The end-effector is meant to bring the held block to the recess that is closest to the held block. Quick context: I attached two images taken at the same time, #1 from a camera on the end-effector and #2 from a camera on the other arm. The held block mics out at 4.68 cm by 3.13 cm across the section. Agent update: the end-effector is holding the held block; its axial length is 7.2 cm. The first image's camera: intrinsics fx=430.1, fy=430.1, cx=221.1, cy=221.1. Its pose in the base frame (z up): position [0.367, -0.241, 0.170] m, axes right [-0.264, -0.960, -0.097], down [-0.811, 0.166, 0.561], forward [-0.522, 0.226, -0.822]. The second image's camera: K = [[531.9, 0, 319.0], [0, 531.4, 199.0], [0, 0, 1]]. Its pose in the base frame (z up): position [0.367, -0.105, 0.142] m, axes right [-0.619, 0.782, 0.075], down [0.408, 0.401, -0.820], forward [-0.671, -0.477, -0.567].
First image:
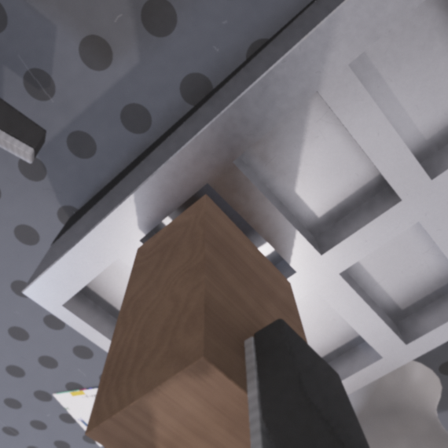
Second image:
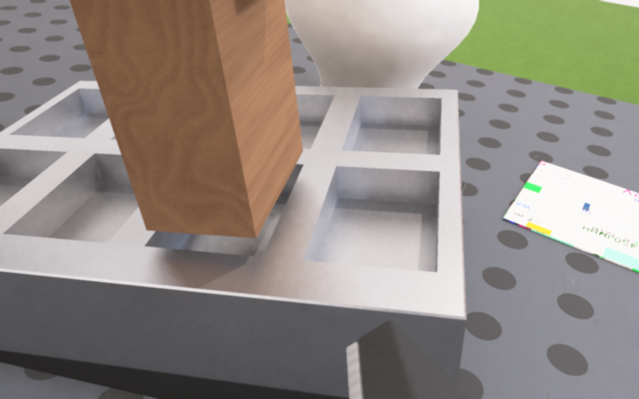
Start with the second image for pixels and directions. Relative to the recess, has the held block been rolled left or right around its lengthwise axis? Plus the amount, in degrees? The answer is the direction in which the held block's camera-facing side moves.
left, 2 degrees
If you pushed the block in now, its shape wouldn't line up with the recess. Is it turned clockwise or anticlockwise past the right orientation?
It's turned clockwise past it.
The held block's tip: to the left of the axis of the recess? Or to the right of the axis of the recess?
right
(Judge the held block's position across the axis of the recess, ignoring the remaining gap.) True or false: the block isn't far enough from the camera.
True
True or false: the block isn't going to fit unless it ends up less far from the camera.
False
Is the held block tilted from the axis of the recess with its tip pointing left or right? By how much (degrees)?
right, 2 degrees
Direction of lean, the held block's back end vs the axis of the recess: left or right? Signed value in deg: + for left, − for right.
2
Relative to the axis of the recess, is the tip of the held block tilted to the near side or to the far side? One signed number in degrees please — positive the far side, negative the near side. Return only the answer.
-1
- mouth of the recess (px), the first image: [219, 256]
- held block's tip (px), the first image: [216, 265]
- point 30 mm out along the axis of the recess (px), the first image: [219, 311]
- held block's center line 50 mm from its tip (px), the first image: [219, 375]
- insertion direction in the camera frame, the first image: [0.00, -0.49, 0.87]
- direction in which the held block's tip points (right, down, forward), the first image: [-0.03, -0.46, 0.89]
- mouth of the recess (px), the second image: [232, 201]
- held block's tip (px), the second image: [232, 187]
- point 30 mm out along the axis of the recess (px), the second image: [216, 109]
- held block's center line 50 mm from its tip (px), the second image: [195, 15]
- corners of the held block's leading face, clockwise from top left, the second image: [214, 148], [303, 151], [256, 238], [146, 231]
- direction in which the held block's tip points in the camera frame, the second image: [0.09, 0.84, 0.54]
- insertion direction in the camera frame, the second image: [0.05, 0.84, 0.55]
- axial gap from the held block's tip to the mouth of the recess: 5.3 mm
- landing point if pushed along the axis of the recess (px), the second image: [234, 202]
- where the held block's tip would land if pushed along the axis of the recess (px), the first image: [216, 257]
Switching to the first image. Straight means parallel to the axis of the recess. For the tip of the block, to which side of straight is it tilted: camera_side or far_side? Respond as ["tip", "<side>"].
["tip", "far_side"]
